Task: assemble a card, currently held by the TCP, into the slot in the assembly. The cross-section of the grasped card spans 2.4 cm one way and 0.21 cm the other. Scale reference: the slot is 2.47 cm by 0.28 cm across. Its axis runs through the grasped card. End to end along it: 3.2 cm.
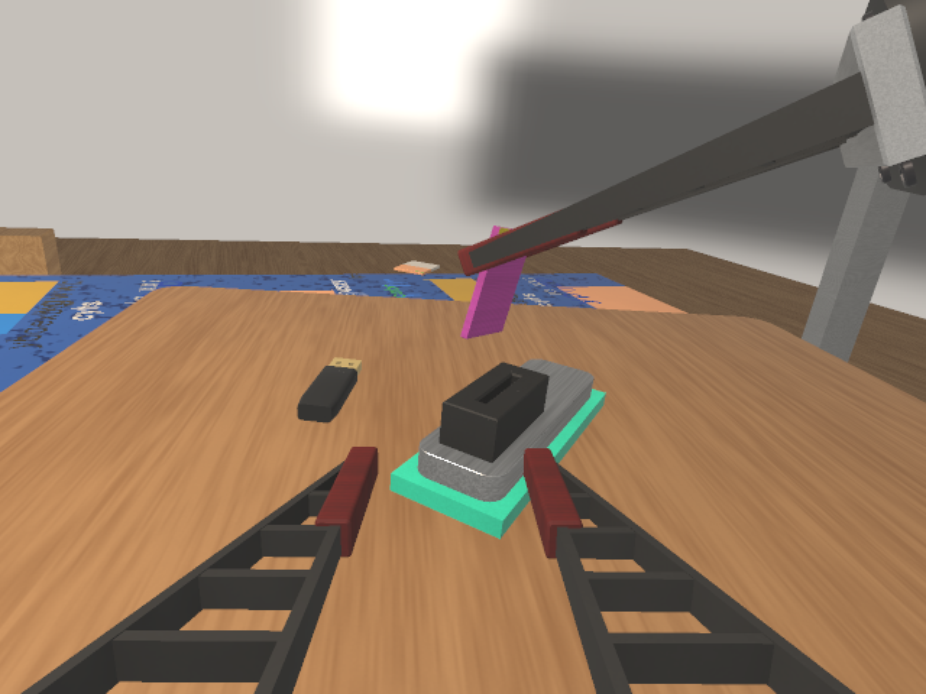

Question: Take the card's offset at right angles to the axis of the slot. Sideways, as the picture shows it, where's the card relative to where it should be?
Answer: Too far left
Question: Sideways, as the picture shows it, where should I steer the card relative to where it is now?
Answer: Further right
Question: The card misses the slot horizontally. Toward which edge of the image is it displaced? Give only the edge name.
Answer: left
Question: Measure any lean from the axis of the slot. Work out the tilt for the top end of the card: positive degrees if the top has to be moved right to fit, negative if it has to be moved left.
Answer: -10°
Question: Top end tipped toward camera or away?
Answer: away
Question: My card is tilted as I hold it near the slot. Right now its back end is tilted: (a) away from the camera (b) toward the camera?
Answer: a
